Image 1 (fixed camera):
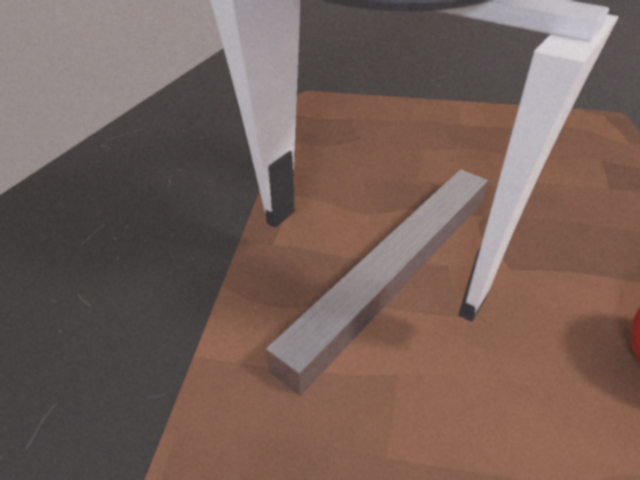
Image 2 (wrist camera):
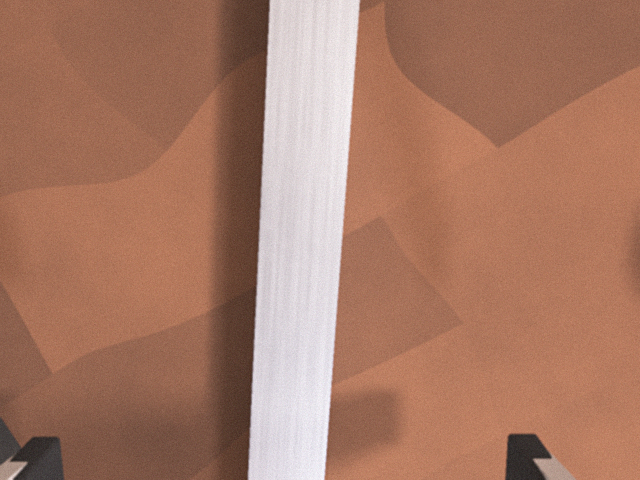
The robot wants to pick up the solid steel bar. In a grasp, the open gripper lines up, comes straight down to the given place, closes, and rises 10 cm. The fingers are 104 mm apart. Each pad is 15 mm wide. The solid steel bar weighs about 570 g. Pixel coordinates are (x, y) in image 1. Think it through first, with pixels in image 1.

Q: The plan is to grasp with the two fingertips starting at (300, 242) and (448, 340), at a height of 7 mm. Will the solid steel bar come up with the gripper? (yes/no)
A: Way in: clear.
The fingers overlap it by 12 mm from their tips.
Width at the pads: 20 mm
Once gripped, the pads press on it head-on.
Weight: about 570 g
Center of mass: (395, 261), 25 mm horizontally from the middle of where it's gripped
The pads can hold that.
Answer: yes
